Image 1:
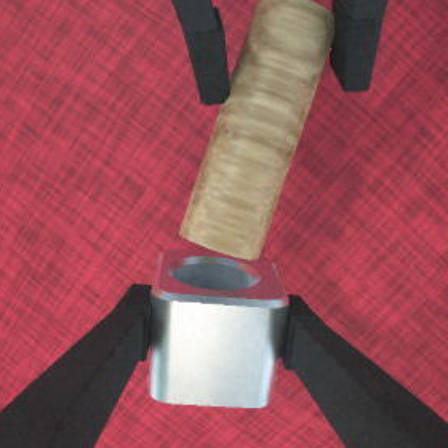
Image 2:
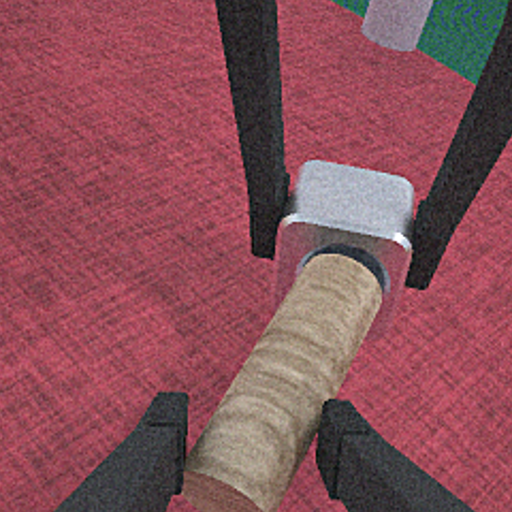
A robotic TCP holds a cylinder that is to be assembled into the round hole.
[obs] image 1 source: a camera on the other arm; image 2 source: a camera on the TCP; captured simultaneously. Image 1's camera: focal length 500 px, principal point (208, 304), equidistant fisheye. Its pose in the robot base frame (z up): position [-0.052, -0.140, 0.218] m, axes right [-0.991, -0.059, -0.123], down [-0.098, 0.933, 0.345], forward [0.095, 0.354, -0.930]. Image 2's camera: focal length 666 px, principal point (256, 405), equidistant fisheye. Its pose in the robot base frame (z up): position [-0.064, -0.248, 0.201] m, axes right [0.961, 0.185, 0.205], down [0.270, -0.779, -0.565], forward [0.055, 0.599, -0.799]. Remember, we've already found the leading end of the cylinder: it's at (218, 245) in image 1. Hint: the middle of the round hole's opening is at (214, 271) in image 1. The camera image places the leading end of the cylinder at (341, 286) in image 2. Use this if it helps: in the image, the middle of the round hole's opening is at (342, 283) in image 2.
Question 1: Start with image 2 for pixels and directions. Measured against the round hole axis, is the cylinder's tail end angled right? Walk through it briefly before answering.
Tip at (341, 286)
50 mm back along its center line: (268, 419)
If it were straight, that would be at (317, 416)
The difference has a component of 49.0 px left
At about 4.14 px/mm, that's 49.0 / 4.14 = 11.8 mm
Its tail end leans asin(11.8 / 50) = 14° that way, so its tip points right
So: No
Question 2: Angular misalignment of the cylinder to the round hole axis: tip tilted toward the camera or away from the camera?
Toward
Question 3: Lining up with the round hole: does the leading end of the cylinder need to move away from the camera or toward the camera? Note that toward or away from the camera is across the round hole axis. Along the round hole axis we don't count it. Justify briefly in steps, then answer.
Image 2: tip at (341, 286), round hole at (342, 283)
Image 1: tip at (218, 245), round hole at (214, 271)
Let g be the gap along the axis, d the offset away from image 2's camera, and s the offset to the right in image 2
s ≈ 0.0 mm
In image 2 it looks 1.0 mm out along the axis: 0.61 g + 0.79 d = 1.0
In image 1 it looks 7.9 mm out along the axis: 0.94 g + 0.35 d - 0.03 s = 7.9
Solving: g = 11.1 mm, d = -7.3 mm
So: Away
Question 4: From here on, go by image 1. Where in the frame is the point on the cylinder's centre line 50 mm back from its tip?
(272, 86)
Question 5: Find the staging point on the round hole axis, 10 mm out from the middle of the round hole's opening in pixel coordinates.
(217, 241)
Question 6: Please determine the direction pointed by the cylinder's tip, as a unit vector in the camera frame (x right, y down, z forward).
[-0.31, 0.92, 0.25]
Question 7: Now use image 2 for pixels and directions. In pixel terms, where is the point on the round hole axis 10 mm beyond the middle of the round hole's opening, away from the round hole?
(338, 303)
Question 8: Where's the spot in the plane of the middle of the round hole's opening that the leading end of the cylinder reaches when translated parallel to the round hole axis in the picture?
(346, 264)
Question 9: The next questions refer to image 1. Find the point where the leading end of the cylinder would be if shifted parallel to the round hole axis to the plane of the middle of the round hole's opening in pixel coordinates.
(215, 280)
